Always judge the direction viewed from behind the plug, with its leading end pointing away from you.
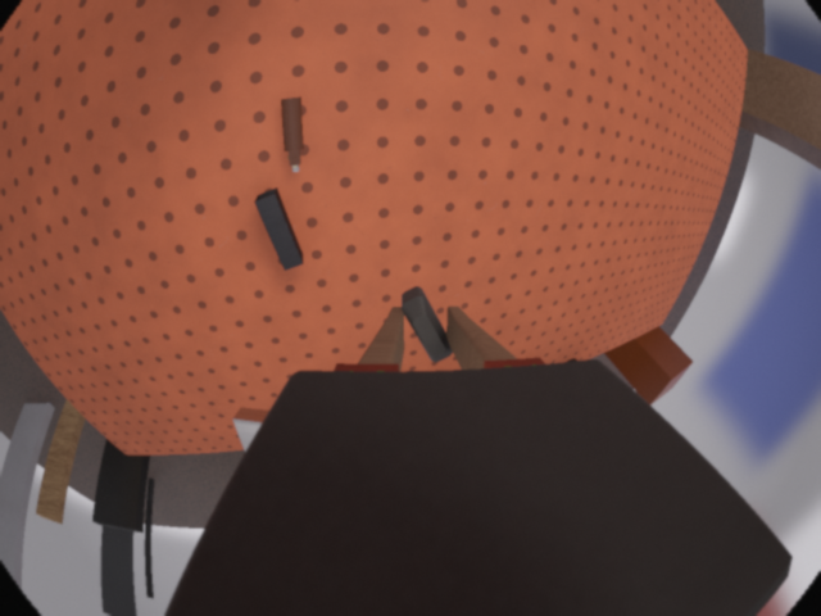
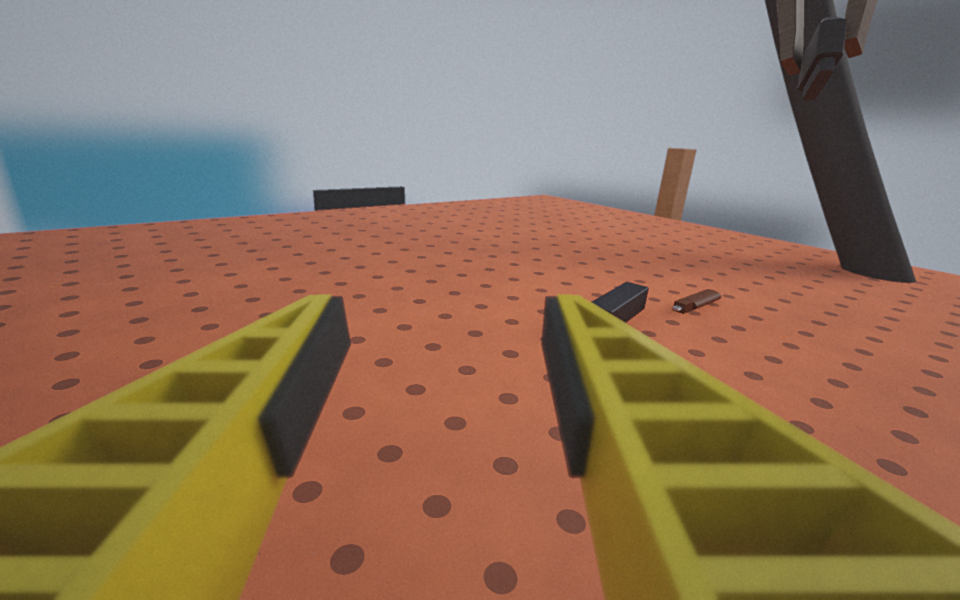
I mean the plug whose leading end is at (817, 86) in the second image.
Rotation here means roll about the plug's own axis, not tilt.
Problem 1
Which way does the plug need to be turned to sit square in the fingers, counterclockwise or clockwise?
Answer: clockwise
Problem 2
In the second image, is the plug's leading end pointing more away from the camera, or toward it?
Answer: toward
